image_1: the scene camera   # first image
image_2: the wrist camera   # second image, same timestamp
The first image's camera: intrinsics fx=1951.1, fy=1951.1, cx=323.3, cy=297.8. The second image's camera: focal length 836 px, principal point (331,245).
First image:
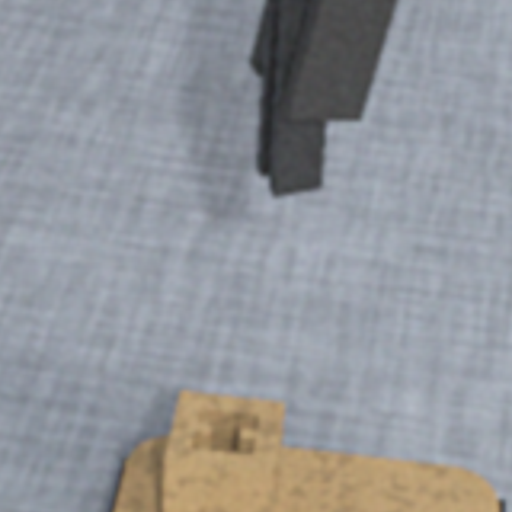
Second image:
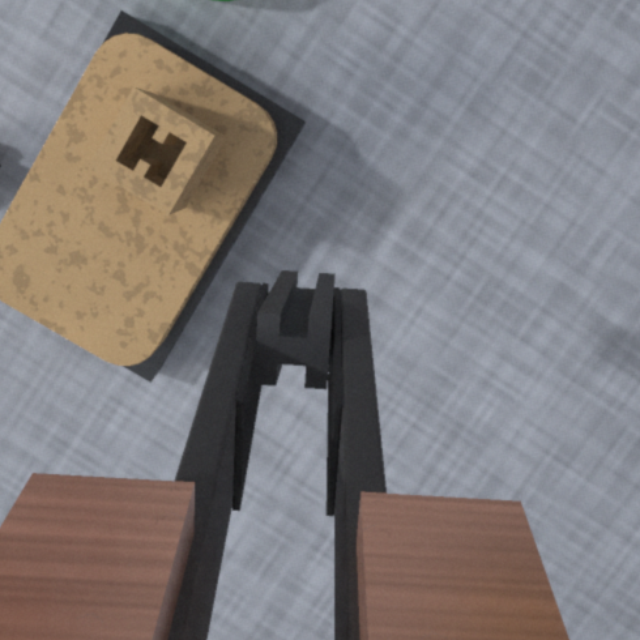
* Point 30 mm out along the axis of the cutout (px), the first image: (232,308)
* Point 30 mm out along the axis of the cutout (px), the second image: (116,152)
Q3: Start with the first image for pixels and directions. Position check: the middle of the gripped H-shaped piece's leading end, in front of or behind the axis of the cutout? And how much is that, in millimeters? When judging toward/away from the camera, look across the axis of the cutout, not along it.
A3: 44 mm behind
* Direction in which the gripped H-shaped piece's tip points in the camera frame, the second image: [0.02, -0.10, 0.99]
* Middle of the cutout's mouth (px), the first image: (226,431)
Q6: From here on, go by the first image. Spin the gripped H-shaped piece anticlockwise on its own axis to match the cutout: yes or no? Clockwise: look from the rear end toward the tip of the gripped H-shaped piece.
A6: No
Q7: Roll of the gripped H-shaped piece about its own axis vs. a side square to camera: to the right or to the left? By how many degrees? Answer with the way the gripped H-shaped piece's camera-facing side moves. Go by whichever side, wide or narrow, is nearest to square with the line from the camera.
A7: 24° right
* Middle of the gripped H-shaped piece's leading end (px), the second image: (306,298)
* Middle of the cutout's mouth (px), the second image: (151,151)
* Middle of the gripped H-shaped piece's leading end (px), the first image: (288,179)
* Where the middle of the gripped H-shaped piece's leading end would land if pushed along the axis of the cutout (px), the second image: (310,275)
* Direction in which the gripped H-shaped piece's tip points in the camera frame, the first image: [-0.07, 0.77, 0.63]
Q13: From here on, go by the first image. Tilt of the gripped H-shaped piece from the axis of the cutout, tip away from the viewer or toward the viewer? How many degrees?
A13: 1° away
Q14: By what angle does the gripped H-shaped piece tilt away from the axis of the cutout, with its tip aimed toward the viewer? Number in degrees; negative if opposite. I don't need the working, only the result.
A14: -1
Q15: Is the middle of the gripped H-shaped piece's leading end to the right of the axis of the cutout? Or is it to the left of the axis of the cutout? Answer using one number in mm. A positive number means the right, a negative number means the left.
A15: +9
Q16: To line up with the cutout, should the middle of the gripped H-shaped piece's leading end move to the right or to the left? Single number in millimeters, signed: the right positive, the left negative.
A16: -9
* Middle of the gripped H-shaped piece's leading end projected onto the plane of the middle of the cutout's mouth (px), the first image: (280,292)
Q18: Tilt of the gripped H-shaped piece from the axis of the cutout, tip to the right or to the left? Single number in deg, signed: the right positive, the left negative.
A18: 0
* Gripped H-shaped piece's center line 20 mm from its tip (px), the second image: (301,318)
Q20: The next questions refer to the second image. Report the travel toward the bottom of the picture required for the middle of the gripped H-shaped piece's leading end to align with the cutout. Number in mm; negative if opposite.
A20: -28
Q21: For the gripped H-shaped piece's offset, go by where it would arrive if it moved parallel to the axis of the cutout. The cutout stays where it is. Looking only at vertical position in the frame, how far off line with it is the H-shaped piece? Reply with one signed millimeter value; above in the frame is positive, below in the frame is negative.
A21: -28 mm
